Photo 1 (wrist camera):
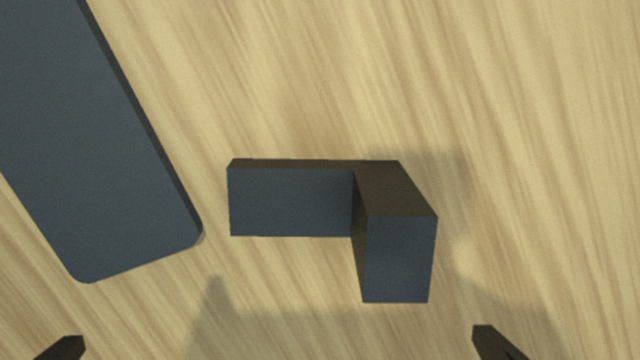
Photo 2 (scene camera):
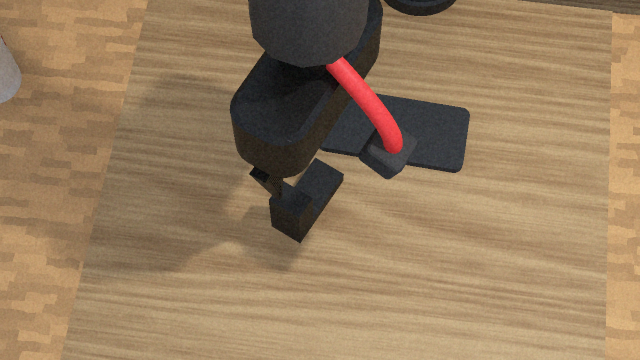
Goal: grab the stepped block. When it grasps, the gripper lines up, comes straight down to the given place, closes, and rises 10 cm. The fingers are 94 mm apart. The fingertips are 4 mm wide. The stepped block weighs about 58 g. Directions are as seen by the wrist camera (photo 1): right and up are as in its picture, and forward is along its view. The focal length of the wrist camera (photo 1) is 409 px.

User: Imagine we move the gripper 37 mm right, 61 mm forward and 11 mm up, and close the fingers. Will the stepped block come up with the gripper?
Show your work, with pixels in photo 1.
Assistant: Open fingertips: (268, 252) and (508, 246)
Their height above the table: 32 mm
Way in: clear.
The fingers overlap it by 30 mm from their tips.
Width at the pads: 20 mm
Once gripped, the pads press on it head-on.
Weight: about 58 g
Center of mass: (346, 211), 18 mm horizontally from the middle of where it's gripped
The pads can hold that.
Answer: Yes

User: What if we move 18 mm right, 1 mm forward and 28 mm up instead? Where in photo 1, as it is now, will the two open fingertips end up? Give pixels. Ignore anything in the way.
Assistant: (161, 227) and (543, 218)

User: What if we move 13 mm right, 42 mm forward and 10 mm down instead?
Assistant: (192, 322) and (464, 315)

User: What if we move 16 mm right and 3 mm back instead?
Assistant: (146, 346) and (545, 335)

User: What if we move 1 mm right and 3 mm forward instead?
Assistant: (96, 336) and (470, 327)
